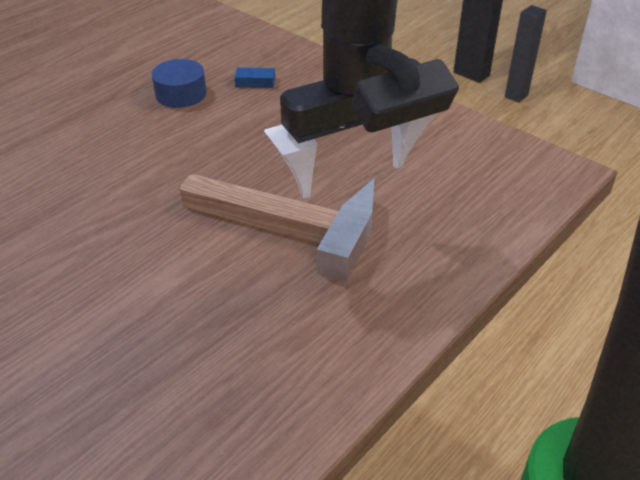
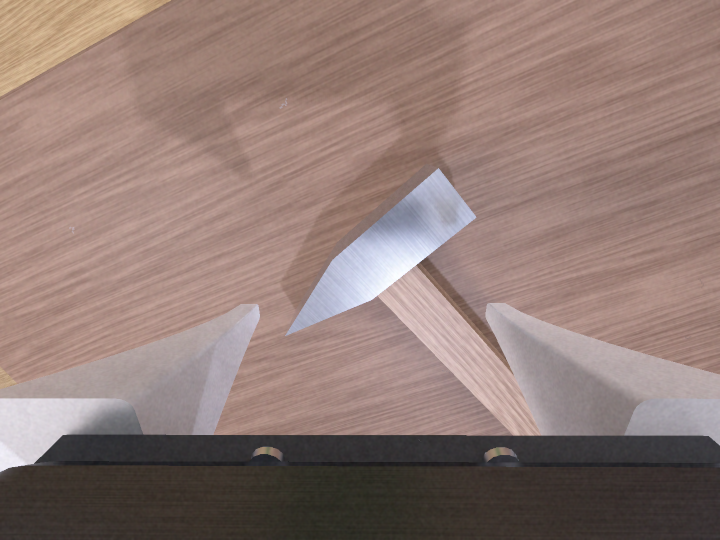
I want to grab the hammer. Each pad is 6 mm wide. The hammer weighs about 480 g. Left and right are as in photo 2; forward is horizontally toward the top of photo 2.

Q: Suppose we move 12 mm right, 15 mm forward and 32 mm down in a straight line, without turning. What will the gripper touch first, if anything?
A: Nothing
